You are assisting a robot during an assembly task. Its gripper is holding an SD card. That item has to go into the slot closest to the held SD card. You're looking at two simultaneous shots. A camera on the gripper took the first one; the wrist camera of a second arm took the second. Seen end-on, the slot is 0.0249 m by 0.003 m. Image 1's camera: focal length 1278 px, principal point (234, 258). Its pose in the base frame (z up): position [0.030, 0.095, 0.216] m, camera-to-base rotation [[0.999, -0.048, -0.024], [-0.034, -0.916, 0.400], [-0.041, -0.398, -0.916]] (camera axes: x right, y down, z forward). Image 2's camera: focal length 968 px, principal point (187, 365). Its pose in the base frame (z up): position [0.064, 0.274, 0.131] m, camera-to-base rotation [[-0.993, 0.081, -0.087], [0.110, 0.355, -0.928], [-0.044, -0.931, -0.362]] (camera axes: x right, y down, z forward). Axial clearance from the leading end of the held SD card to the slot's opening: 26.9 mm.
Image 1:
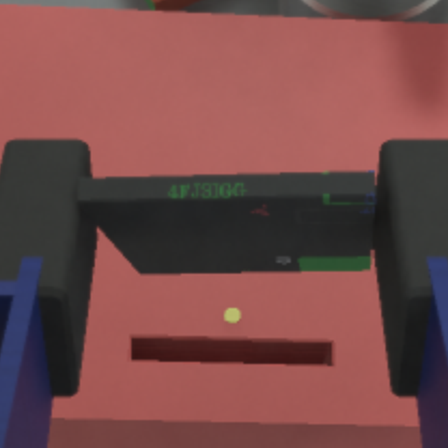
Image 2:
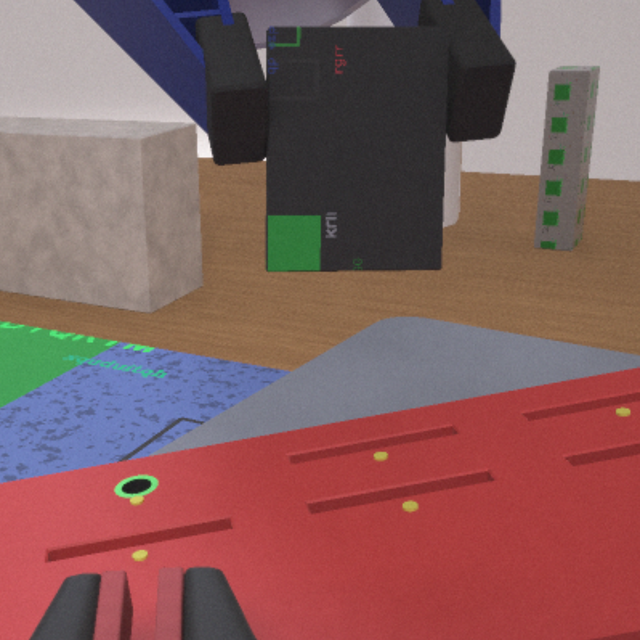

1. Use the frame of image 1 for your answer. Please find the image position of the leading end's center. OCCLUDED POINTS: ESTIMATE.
(254, 263)
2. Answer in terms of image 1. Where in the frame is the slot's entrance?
(232, 350)
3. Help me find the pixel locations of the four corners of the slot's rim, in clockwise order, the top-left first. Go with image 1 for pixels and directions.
(131, 336), (331, 342), (332, 364), (130, 359)
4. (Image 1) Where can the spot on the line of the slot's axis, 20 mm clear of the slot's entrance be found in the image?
(245, 290)
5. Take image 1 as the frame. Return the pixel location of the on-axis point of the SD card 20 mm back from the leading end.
(237, 220)
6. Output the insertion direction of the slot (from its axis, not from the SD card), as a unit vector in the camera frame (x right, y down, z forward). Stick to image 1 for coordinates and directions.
[-0.08, 0.40, 0.91]
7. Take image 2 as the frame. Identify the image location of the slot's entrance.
(372, 443)
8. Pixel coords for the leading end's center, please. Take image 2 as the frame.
(353, 270)
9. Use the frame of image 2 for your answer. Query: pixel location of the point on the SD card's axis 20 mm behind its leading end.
(356, 121)
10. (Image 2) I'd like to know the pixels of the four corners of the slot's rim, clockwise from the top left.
(288, 454), (452, 424), (458, 432), (292, 463)
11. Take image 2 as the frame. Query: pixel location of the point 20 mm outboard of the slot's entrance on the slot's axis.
(359, 316)
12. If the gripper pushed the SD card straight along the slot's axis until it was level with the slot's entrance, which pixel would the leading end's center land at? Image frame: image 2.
(371, 444)
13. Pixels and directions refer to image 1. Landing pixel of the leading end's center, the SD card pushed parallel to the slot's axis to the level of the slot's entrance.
(234, 349)
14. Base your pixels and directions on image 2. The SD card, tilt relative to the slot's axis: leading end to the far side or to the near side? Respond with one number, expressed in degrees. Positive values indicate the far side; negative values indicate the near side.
-14
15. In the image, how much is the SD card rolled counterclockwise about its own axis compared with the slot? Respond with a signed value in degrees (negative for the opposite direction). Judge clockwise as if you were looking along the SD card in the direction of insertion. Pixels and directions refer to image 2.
0
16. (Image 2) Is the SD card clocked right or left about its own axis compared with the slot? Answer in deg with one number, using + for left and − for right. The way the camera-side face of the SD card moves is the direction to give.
0
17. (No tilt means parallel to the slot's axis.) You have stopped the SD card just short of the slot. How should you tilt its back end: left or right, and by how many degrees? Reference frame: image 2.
Left, 7°
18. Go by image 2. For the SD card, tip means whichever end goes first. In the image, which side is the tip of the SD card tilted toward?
Left
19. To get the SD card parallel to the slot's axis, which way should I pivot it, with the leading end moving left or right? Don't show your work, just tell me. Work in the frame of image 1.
Left
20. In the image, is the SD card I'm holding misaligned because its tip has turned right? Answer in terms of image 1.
Yes
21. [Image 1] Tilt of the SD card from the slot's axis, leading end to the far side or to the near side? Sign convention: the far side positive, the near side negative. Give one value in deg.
14
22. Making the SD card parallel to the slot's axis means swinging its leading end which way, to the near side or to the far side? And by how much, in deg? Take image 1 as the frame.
14 deg to the near side
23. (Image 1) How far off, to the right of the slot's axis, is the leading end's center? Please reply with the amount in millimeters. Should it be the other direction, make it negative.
0.3
